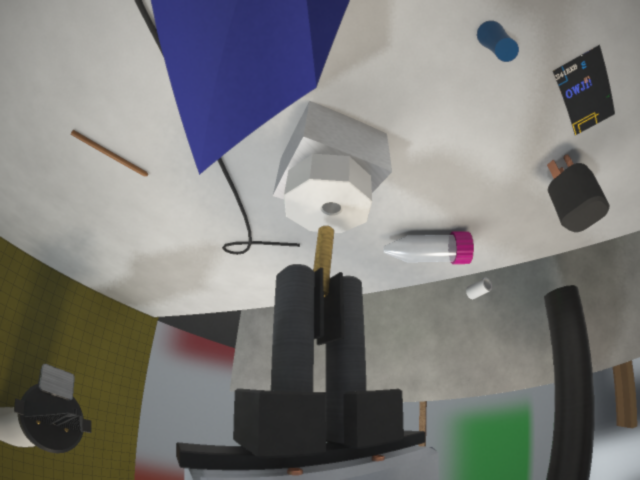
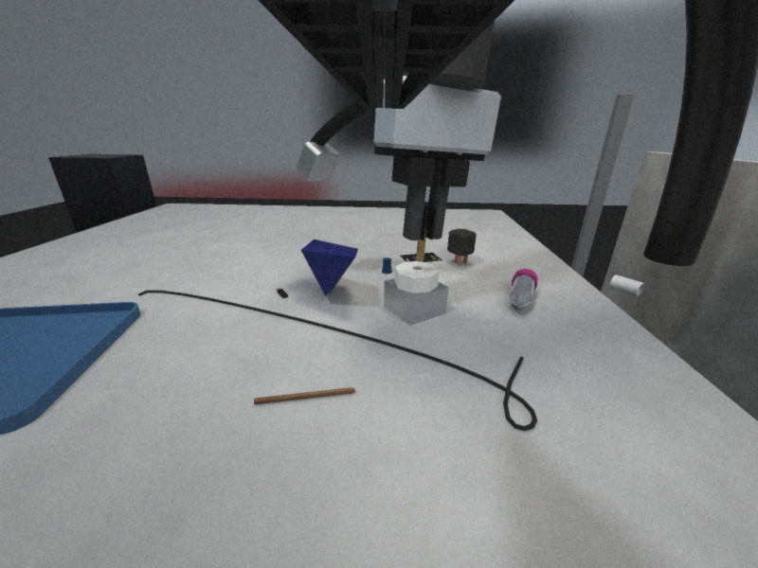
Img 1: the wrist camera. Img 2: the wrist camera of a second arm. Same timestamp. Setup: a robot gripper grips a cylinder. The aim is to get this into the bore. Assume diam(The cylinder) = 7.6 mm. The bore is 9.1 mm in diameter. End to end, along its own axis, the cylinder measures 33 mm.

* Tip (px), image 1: (326, 228)
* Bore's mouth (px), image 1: (331, 209)
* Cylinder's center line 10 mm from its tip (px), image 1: (324, 247)
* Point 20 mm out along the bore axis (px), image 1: (329, 245)
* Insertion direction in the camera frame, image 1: [0.06, -0.85, 0.51]
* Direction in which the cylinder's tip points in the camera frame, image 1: [0.11, -0.88, 0.46]
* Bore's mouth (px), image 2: (417, 267)
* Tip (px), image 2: (419, 260)
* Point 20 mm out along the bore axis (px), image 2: (418, 248)
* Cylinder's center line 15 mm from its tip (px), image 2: (421, 246)
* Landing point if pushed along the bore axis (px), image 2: (419, 269)
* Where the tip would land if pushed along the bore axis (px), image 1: (327, 212)
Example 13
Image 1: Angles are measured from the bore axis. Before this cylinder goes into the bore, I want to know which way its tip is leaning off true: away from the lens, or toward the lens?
Toward the lens
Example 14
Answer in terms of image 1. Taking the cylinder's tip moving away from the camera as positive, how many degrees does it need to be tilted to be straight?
4°
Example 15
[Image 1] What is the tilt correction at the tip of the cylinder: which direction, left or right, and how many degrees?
Left, 3°
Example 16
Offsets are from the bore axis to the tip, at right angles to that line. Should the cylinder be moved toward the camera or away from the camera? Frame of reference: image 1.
toward the camera
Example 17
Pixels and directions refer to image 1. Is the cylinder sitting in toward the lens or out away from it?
out
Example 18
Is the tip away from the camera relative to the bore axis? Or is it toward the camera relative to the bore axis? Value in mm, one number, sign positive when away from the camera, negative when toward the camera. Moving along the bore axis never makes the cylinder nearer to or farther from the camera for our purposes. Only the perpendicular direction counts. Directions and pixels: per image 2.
-3
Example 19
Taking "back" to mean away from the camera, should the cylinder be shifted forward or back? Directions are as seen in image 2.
back
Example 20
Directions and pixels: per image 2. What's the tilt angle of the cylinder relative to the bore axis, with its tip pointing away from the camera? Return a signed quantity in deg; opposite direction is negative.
4
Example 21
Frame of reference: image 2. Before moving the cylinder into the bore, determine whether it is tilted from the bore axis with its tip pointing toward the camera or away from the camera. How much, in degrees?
4° away
